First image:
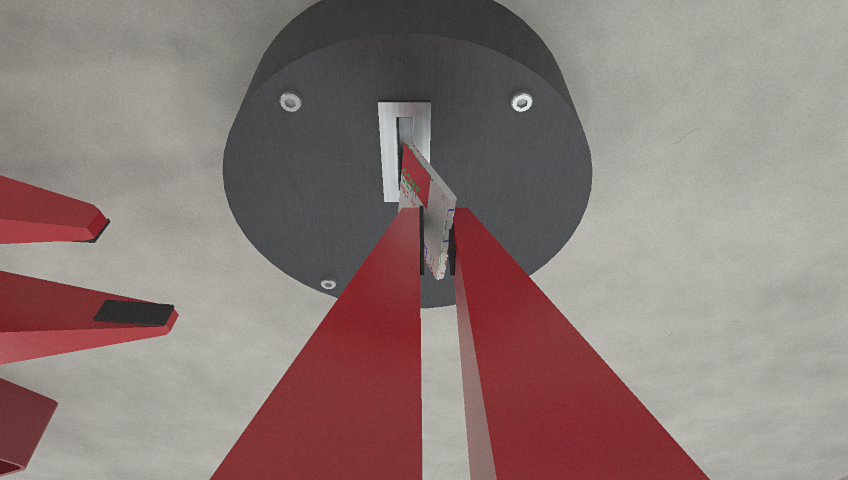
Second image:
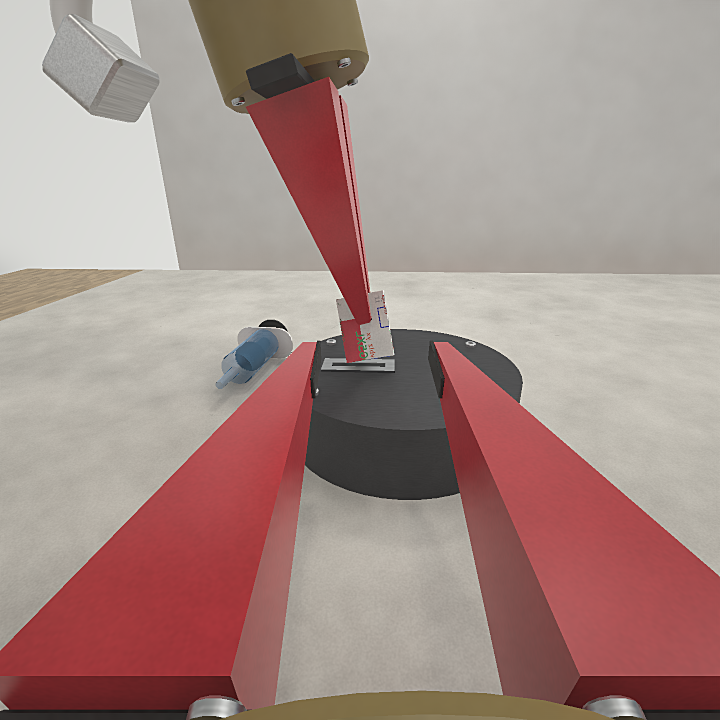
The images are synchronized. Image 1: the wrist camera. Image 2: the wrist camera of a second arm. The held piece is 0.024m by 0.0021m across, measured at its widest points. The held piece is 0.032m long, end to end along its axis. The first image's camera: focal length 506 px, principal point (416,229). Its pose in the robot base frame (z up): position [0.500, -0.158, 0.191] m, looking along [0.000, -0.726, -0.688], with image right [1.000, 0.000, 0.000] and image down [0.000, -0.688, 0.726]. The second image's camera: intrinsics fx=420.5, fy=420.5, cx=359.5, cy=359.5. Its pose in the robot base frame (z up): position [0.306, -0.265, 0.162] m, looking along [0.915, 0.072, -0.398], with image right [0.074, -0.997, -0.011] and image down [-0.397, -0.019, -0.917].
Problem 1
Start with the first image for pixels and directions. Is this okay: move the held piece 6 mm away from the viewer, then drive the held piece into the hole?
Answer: Not yet. That move goes the wrong way. Tilt the held piece's tail end 19° to the left and 12° away from the viewer, pivoting on its leading end. Roll it 8° anticlockwise, as seen from its tail end. Shift the held piece 6 mm toward the viewer. Then slide it straight in.
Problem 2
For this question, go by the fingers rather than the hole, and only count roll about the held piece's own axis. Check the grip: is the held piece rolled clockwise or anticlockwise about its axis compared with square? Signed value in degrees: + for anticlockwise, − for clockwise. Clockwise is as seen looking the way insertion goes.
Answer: -6
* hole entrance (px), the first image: (405,156)
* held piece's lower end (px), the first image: (404,179)
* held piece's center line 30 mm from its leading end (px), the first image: (443,236)
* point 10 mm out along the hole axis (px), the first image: (405,179)
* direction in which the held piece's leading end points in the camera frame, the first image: [-0.34, -0.54, 0.77]
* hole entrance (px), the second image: (358,364)
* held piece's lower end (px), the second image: (370,359)
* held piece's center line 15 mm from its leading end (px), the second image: (365,329)
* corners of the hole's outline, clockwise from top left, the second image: (333,362), (385,363), (384,366), (331,365)
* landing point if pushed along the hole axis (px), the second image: (370,364)
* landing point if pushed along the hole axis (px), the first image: (404,172)
